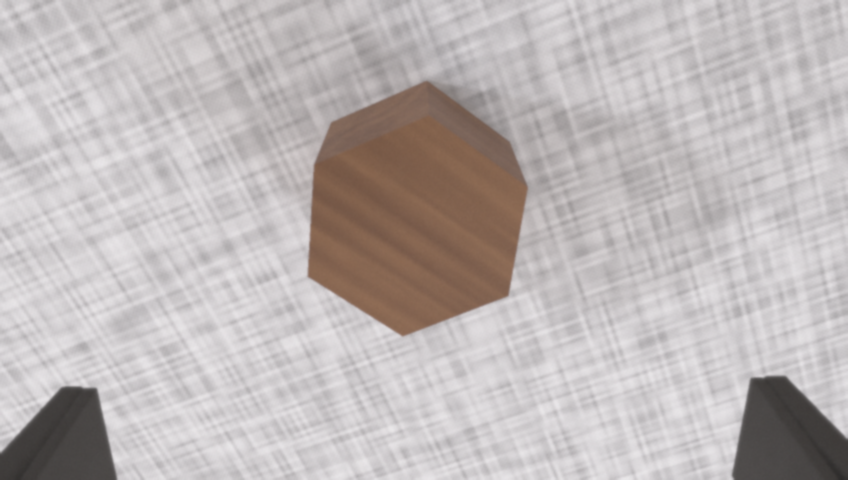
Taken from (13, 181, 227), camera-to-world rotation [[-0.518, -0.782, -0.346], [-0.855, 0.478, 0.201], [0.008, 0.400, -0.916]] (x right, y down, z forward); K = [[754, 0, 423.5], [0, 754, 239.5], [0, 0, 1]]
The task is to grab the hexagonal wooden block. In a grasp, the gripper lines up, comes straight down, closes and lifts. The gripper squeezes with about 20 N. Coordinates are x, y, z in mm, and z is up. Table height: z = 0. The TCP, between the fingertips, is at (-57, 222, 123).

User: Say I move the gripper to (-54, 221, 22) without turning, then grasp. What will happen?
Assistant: It's held firmly, and lifts cleanly.
